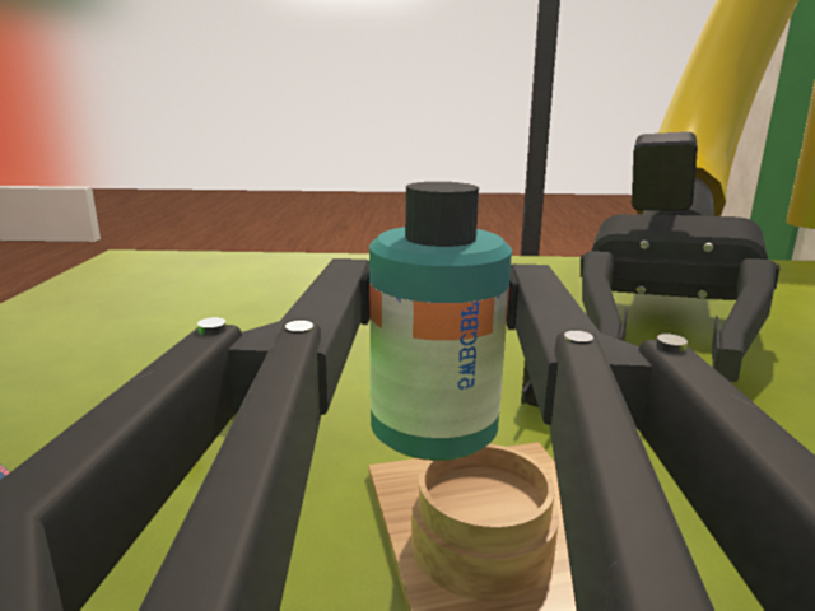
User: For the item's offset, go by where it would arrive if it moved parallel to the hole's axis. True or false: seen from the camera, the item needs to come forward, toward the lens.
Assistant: False
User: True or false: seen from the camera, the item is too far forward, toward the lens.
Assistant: True
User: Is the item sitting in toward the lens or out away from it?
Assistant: in
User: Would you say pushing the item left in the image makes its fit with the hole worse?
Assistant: Yes
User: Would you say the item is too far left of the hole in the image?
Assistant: Yes
